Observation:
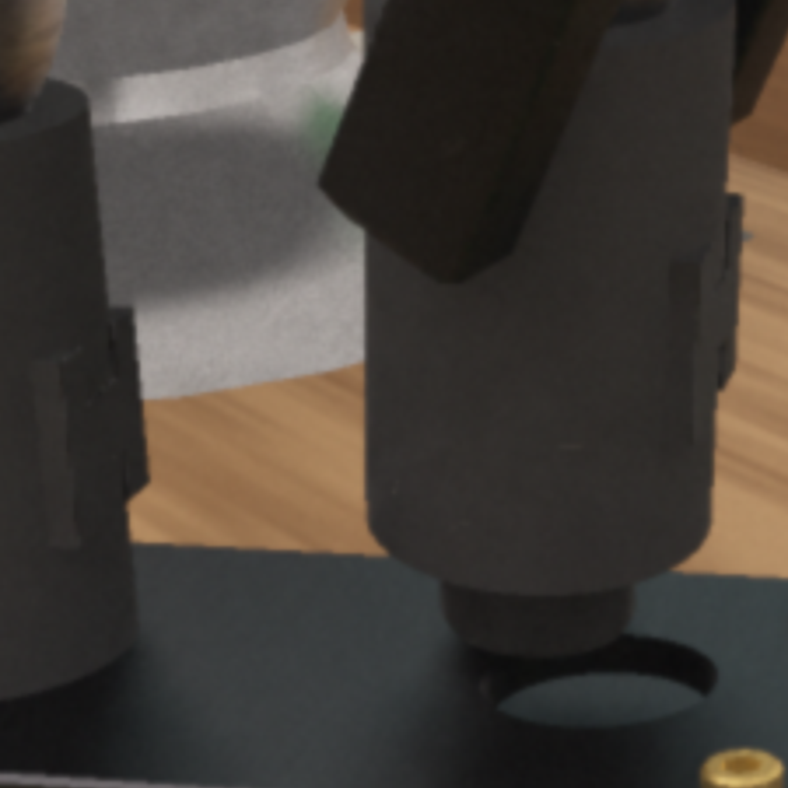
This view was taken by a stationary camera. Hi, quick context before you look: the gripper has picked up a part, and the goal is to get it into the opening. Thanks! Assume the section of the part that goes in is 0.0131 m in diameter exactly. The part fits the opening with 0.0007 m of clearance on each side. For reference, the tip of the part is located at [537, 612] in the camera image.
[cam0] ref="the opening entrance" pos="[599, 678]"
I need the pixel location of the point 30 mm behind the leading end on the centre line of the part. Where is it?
[545, 195]
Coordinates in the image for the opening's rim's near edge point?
[602, 723]
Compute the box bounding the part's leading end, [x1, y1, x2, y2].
[444, 570, 629, 657]
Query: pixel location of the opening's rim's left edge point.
[487, 684]
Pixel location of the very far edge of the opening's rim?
[596, 636]
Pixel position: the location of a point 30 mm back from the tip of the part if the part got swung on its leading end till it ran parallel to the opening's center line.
[514, 179]
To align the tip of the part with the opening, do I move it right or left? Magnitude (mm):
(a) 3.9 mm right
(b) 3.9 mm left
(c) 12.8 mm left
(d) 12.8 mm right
a
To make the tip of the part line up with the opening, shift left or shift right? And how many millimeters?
right, 3.9 mm
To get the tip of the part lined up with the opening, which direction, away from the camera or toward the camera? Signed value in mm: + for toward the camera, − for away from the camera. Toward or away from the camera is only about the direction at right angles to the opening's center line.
+9.6
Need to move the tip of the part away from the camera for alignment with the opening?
no
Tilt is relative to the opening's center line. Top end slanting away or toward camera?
toward
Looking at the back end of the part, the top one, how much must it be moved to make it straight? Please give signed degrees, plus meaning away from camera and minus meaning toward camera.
+6.7°
